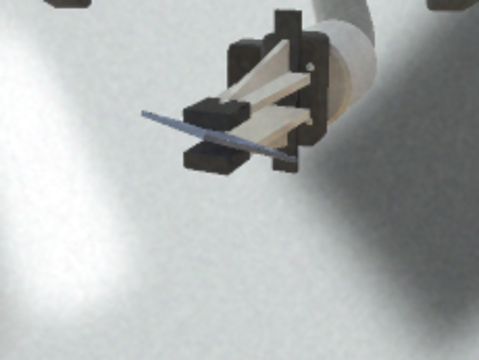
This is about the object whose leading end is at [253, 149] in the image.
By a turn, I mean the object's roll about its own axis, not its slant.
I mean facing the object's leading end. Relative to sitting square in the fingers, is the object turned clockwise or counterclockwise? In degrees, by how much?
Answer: Clockwise, 23 degrees
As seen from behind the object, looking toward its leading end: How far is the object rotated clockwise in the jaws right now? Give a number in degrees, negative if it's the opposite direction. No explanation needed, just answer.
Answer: -23
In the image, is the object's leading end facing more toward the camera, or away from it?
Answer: Toward
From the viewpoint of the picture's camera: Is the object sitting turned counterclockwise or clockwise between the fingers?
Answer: Clockwise
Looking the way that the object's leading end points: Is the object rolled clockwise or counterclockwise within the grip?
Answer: Counterclockwise
